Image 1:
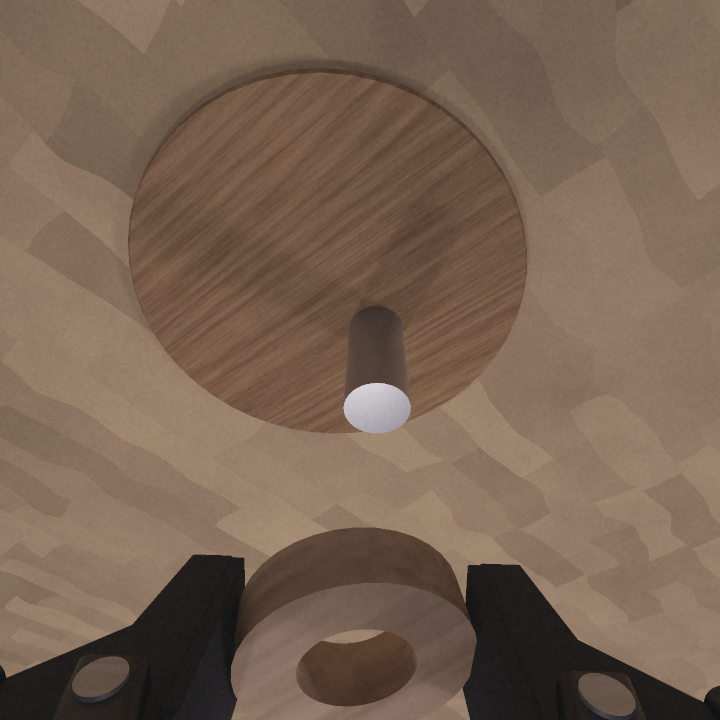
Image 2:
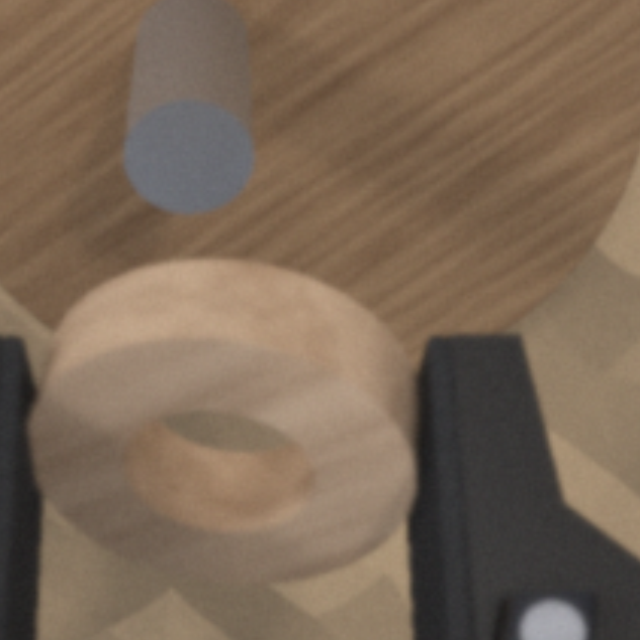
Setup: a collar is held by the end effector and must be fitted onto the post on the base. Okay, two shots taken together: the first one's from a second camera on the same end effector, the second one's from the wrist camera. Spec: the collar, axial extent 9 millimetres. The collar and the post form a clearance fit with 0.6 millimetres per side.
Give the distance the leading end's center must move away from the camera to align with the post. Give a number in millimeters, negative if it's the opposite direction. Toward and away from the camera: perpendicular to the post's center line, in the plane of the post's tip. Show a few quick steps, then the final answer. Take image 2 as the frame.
Image 2: leading end at (231, 393), post at (188, 158)
Image 1: leading end at (350, 608), post at (377, 409)
Let g be the gap along the axis, d the offset away from image 2's camera, and s the offset to the right in image 2
s ≈ 4.2 mm
In image 2 it looks 19.6 mm out along the axis: 0.48 g + 0.88 d - 0.02 s = 19.6
In image 1 it looks 28.1 mm out along the axis: 0.67 g - 0.74 d - 0.04 s = 28.1
Solving: g = 41.7 mm, d = -0.4 mm
Answer: 0.4

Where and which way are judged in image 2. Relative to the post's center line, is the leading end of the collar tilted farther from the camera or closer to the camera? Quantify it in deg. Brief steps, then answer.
If it were straight, the collar would be seen about 38° from end-on
It's seen about 49° from end-on
Its back end leans 49 - 38 = 11° farther from the camera, so its leading end points closer to the camera
Answer: Closer, 11°

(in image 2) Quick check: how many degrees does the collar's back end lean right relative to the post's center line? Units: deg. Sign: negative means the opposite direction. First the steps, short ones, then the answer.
Leading end at (231, 393)
10 mm back along its center line: (216, 487)
If it were straight, that would be at (233, 473)
The difference has a component of 16.3 px left
At about 12.78 px/mm, that's 16.3 / 12.78 = 1.3 mm
Its back end leans asin(1.3 / 10) = 7° that way, so its leading end points right
Answer: -7
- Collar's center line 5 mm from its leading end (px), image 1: (354, 641)
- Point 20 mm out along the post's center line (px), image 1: (378, 484)
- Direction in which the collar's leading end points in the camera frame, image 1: [-0.11, -0.43, 0.90]
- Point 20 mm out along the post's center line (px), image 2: (185, 257)
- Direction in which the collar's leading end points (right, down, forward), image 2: [0.13, -0.66, 0.74]
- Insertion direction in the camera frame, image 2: [0.00, -0.53, 0.85]
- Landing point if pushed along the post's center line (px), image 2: (227, 154)
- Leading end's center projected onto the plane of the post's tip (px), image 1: (357, 410)
